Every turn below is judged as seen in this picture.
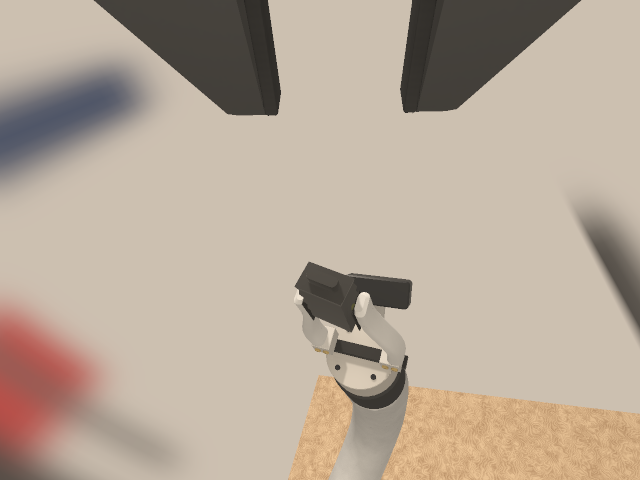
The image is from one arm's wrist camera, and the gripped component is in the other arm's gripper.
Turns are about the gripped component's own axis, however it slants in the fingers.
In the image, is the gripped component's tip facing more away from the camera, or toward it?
Toward
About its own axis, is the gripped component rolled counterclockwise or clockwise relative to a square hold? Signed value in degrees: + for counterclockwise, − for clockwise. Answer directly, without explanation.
-10
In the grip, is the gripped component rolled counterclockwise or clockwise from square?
Clockwise
